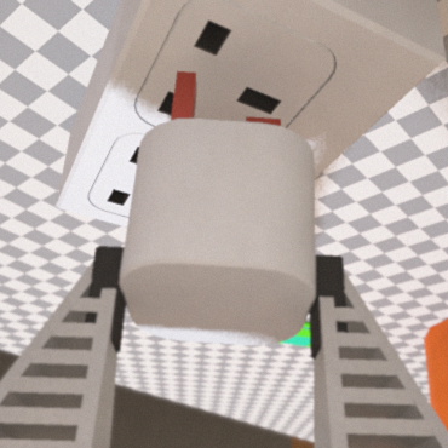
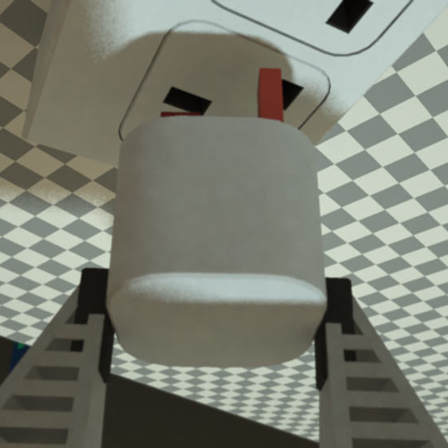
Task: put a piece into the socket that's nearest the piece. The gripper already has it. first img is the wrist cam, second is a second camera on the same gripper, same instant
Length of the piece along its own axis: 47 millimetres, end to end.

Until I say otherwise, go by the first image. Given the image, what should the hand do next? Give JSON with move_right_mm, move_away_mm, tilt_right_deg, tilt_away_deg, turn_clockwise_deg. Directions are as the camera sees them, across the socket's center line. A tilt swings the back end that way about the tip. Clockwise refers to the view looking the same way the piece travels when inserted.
{"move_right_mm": -0.4, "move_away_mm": -4.2, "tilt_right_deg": 1, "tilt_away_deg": 0, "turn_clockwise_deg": 24}
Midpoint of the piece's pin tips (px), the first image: (230, 119)
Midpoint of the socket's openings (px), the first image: (230, 89)
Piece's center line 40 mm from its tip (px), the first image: (219, 276)
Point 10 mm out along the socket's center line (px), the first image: (228, 124)
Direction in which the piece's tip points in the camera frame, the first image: [0.05, -0.90, 0.43]
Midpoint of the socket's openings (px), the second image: (219, 113)
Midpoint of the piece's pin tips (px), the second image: (217, 118)
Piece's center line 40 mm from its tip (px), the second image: (216, 291)
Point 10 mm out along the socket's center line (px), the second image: (218, 150)
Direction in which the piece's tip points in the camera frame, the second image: [-0.01, -0.90, 0.43]
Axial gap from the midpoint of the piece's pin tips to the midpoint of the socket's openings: 5 mm
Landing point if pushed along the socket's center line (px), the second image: (218, 99)
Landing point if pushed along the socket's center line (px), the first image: (231, 102)
